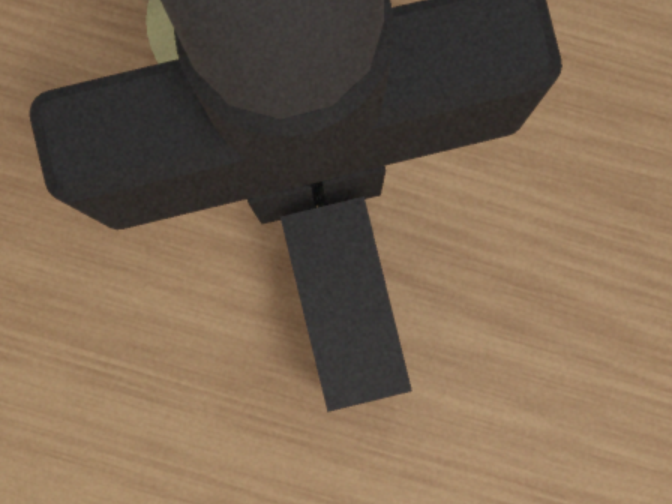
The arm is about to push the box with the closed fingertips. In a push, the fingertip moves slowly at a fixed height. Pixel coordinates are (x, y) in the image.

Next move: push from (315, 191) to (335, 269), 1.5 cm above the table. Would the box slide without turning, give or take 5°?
Yes.
